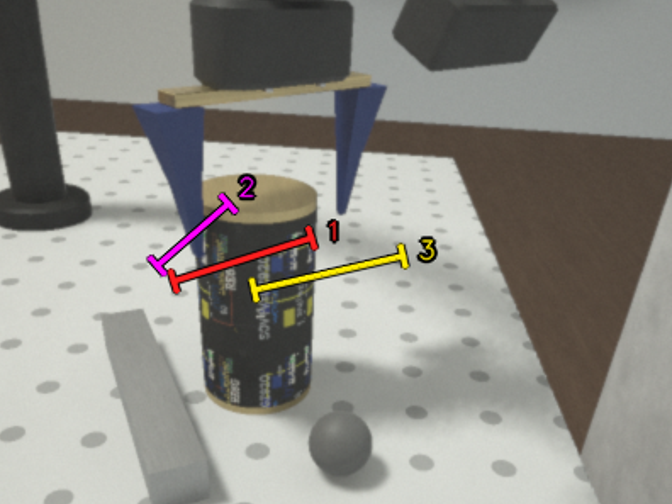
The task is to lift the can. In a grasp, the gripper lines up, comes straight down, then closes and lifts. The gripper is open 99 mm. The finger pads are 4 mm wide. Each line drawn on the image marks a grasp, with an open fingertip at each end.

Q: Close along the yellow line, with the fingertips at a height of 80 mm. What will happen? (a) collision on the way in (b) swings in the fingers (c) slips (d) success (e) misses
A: a
